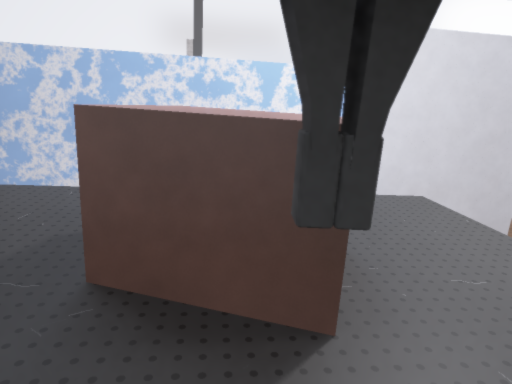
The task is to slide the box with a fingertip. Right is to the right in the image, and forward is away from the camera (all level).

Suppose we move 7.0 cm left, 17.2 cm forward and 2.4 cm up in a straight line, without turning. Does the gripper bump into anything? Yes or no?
Yes
